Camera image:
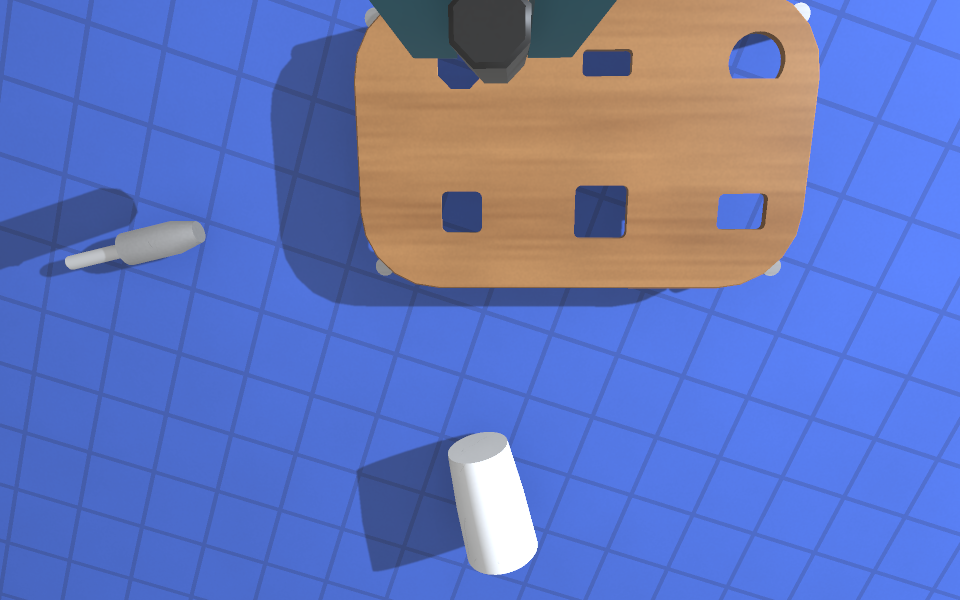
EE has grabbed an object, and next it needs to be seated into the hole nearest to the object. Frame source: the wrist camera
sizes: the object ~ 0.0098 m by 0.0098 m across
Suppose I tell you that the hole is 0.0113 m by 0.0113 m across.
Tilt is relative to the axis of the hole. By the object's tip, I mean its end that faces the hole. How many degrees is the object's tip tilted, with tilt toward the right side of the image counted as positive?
2°
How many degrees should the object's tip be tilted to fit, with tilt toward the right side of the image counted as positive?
-2°
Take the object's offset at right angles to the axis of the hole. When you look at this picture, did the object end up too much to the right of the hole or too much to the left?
right
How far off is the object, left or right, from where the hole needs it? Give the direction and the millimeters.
8.6 mm right
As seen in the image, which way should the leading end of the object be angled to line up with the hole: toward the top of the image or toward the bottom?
bottom
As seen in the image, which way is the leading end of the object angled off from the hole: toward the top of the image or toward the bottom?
top
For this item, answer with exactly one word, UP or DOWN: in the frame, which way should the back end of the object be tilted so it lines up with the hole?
UP
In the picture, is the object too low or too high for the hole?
It's too low in the picture.
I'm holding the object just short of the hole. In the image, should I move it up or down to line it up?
up
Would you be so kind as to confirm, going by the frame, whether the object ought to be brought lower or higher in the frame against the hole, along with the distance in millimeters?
Higher, 6.0 mm
